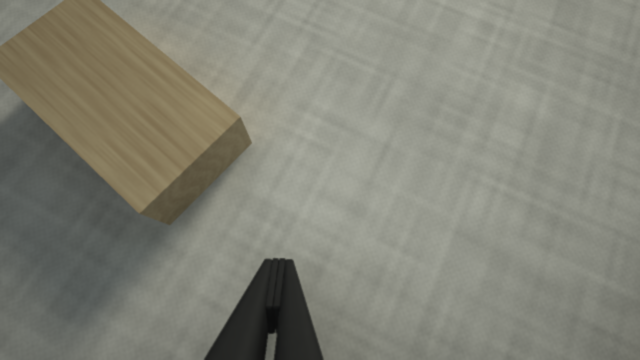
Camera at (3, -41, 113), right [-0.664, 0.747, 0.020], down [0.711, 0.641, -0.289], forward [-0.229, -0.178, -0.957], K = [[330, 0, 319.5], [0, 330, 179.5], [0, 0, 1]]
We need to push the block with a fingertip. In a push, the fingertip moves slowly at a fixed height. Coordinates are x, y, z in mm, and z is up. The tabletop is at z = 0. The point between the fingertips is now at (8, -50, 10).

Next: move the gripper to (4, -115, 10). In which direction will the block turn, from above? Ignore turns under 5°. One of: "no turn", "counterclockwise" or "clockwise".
no turn

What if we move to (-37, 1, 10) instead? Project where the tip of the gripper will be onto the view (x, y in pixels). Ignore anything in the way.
(501, 272)

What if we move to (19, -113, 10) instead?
(118, 165)

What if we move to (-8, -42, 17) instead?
(338, 245)

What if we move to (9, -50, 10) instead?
(278, 273)
